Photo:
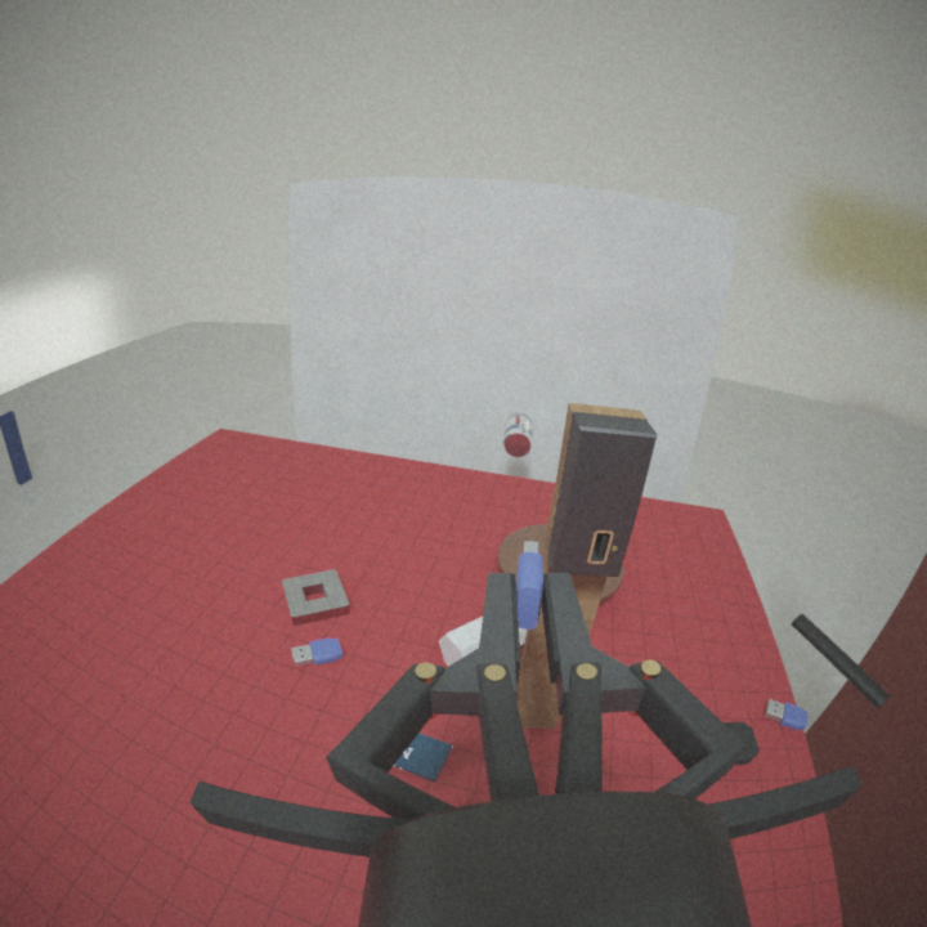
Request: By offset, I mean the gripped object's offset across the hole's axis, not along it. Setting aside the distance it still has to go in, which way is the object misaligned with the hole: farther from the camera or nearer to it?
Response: Nearer
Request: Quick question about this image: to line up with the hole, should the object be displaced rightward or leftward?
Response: It should be displaced rightward.
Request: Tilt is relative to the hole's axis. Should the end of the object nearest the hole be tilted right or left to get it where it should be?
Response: left
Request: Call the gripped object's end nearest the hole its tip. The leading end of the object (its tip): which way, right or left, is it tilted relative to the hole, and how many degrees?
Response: Right, 2°
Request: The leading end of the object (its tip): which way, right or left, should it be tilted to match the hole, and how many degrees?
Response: Left, 2°
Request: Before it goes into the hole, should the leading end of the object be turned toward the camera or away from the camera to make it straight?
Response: toward
